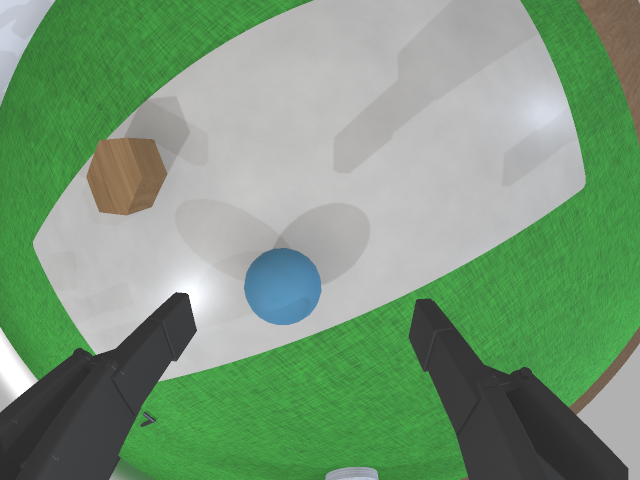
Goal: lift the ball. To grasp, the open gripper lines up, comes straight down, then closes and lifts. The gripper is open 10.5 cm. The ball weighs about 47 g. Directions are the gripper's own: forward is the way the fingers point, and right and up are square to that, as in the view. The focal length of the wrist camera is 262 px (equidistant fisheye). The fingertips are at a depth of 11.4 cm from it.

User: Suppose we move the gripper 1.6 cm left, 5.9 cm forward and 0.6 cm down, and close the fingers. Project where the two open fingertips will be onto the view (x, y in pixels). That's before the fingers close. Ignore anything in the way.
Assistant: (209, 274) and (360, 279)

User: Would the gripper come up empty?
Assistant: No

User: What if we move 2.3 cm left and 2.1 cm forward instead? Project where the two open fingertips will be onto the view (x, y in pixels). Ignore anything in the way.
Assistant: (175, 290) and (358, 298)

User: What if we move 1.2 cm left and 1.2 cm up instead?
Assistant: (168, 290) and (390, 299)

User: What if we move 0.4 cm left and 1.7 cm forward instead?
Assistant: (199, 296) and (394, 301)

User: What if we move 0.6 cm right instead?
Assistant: (203, 314) and (422, 318)
